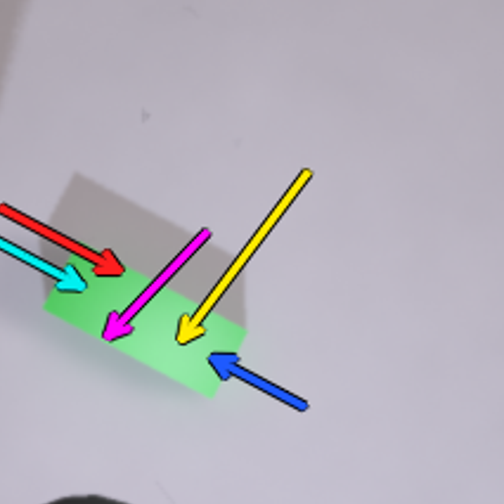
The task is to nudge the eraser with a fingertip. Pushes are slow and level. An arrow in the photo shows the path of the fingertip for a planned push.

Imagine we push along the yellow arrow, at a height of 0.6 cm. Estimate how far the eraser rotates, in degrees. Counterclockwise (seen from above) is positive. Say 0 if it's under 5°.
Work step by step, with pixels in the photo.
The push goes from (307, 173) to (181, 339).
In the photo, it goes mostly down.
The center of mass is at (145, 320).
The push's line passes right of the center of mass.
Pushing down, right of the center of mass, turns it clockwise.
Answer: -30
